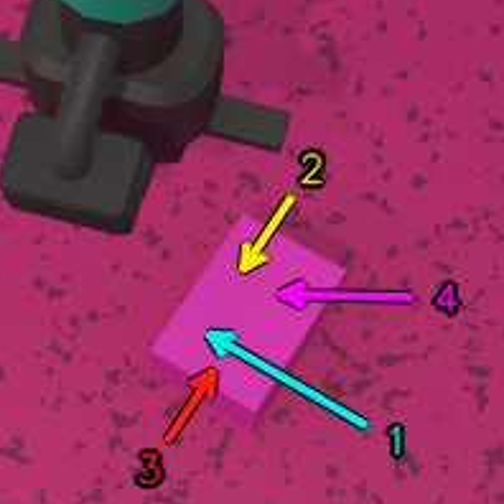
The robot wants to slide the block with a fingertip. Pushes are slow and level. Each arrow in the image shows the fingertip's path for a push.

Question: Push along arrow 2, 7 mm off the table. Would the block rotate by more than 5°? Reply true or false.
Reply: true
